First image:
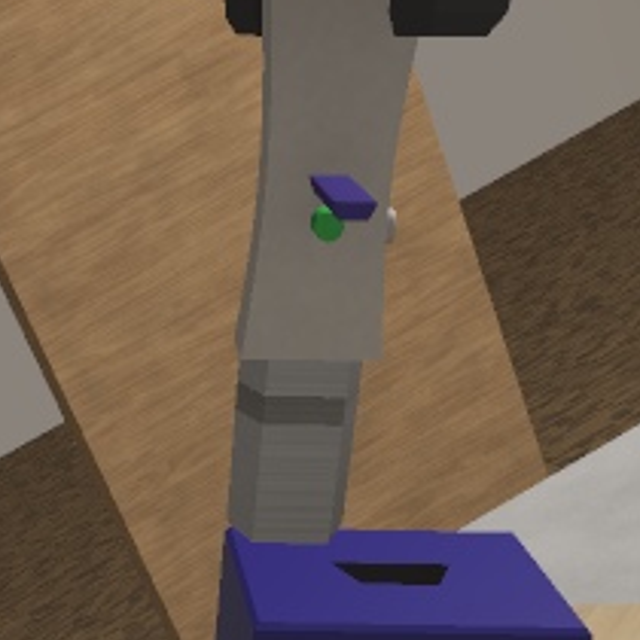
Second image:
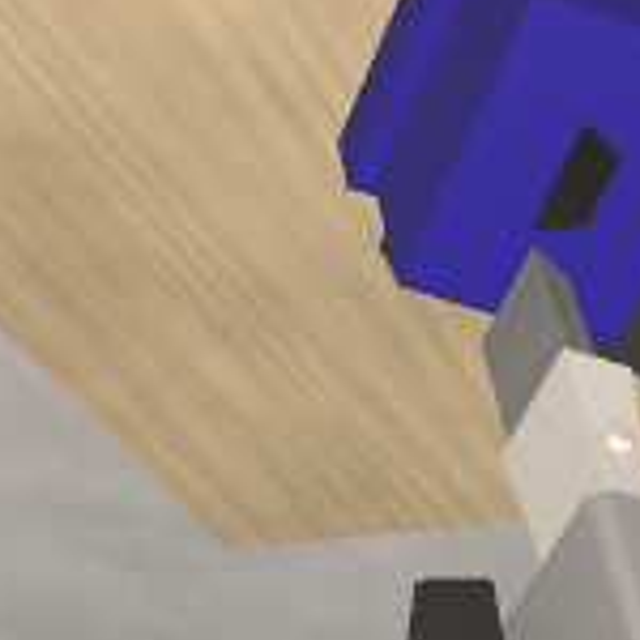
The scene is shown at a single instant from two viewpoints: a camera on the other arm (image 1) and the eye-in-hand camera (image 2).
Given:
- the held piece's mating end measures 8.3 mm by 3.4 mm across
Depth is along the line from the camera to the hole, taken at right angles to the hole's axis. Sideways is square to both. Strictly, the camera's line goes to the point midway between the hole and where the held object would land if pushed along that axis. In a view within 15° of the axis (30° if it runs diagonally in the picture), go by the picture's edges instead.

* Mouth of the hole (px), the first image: (395, 573)
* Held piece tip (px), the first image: (287, 534)
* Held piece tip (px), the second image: (528, 299)
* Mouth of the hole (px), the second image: (579, 185)
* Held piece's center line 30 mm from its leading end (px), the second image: (619, 589)
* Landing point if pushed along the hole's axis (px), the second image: (521, 279)
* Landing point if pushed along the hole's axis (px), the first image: (283, 568)
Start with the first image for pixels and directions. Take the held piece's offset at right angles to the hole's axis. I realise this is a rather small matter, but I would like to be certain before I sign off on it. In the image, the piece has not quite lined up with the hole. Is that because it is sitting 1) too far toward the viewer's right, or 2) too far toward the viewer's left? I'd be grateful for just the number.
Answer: 2
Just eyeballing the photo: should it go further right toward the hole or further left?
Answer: It should go further right.
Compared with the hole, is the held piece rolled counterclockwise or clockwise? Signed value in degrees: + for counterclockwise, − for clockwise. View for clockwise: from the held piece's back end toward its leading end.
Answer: -1
